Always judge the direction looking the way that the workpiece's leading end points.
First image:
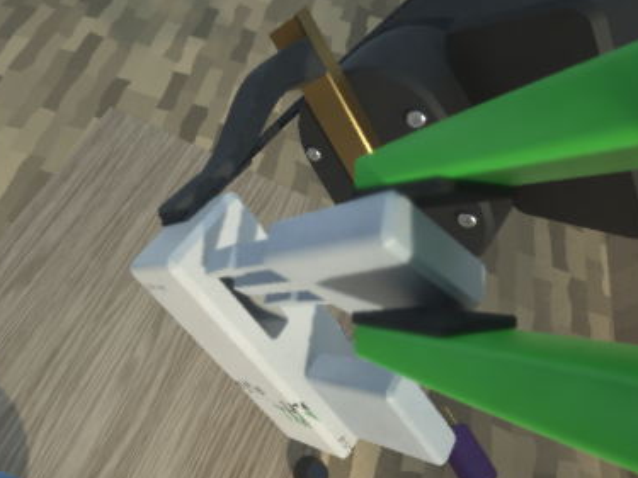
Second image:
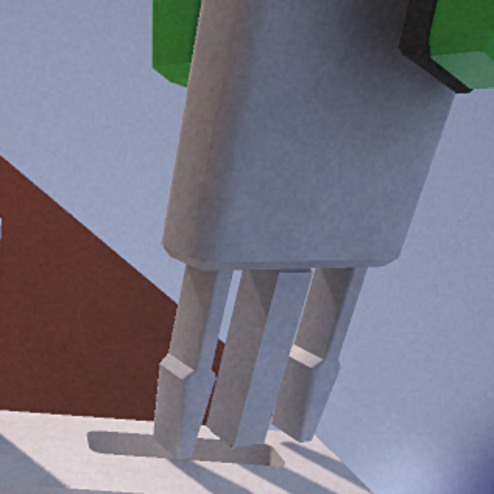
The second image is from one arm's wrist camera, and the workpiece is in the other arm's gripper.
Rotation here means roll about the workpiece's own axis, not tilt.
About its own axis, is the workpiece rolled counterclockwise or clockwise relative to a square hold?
clockwise

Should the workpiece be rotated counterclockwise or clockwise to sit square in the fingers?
counterclockwise

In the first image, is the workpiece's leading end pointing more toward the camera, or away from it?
away
